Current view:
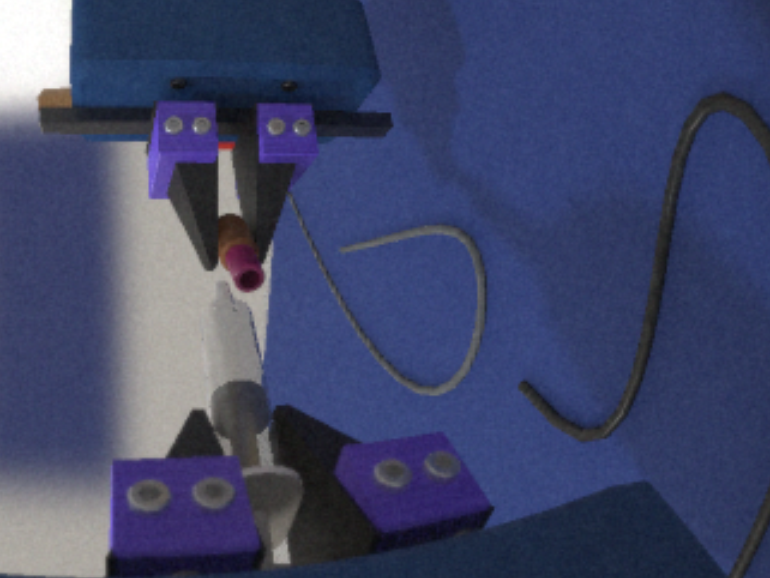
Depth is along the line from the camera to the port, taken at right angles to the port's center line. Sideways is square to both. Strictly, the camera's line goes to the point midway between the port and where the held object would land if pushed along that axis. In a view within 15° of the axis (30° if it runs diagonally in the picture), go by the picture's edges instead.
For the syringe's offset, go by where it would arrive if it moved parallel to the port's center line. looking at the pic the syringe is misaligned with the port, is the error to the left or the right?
to the left
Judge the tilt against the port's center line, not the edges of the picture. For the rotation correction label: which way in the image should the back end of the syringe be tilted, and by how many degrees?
Right, 5°
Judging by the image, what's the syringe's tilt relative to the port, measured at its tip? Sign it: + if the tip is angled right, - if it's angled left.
5°
